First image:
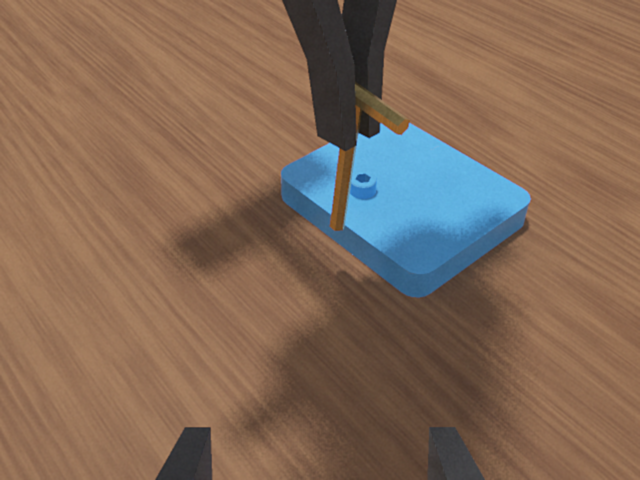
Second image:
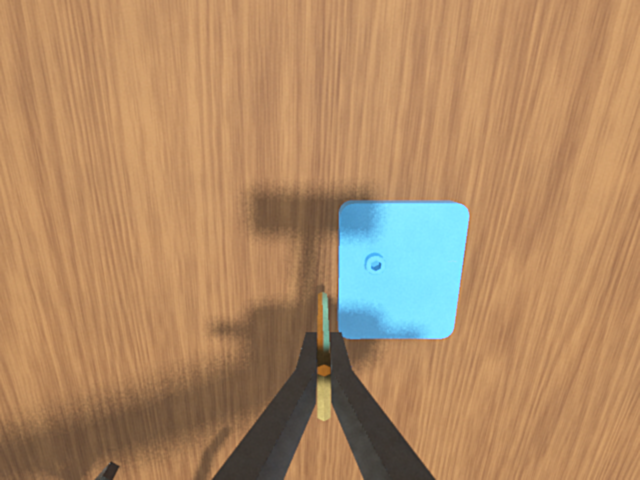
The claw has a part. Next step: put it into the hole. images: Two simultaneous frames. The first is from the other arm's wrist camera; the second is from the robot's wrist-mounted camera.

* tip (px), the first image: (337, 226)
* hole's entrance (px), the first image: (363, 178)
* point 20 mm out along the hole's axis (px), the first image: (365, 135)
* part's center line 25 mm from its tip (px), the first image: (344, 174)
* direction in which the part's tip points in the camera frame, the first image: [-0.07, 0.68, 0.73]
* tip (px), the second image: (322, 296)
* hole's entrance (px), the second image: (376, 265)
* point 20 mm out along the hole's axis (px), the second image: (383, 280)
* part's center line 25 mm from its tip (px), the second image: (323, 323)
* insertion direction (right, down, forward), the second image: [-0.01, -0.29, 0.96]
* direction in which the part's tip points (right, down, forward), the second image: [-0.01, -0.38, 0.92]
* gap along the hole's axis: 2.7 mm
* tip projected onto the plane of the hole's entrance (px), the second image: (322, 293)
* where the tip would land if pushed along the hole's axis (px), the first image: (337, 232)

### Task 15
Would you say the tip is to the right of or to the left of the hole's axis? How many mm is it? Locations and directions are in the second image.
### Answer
31.7 mm left

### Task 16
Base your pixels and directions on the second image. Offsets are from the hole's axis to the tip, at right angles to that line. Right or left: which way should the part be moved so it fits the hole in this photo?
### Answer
right

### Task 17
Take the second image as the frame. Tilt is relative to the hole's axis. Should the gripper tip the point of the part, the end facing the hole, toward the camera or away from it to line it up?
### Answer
Away from it

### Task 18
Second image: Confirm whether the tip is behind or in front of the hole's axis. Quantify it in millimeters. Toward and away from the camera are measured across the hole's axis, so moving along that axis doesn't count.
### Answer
9.7 mm behind
